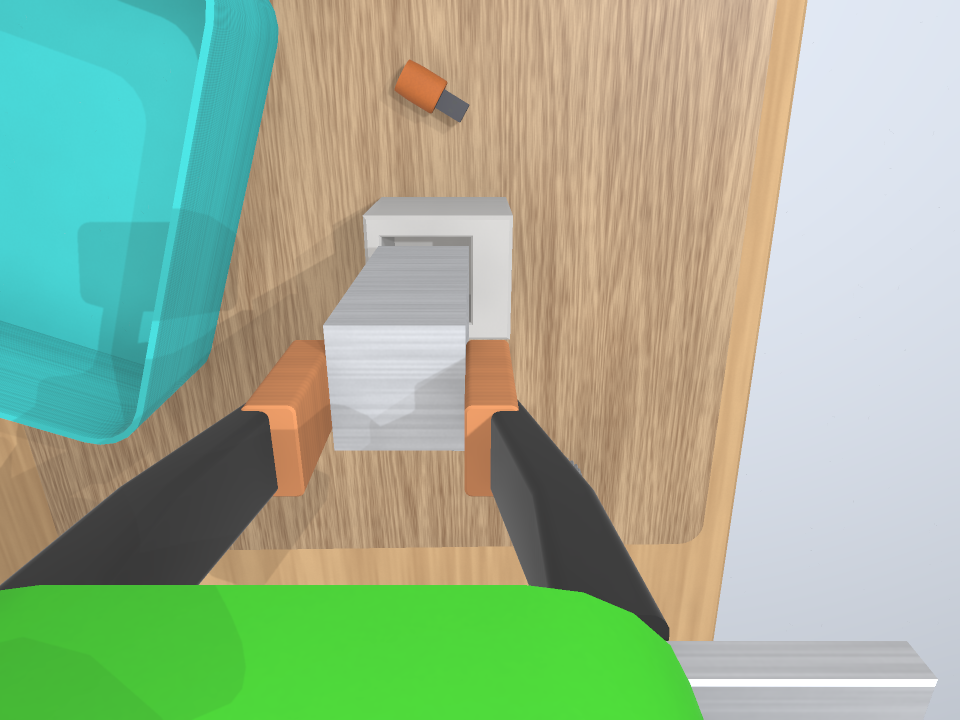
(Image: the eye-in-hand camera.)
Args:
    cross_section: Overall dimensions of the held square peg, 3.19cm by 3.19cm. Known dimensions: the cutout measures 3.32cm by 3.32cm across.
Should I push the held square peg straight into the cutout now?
Yes. It's lined up and straight, so push it straight in.
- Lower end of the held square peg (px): [424, 290]
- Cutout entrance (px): [427, 281]
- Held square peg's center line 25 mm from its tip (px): [419, 310]
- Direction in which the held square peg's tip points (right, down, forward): [0.00, -0.38, 0.93]
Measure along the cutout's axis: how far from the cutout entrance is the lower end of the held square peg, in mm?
Unclear from nearly end-on: probably 0 to 16 mm. A side view would help.
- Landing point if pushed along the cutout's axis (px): [427, 281]
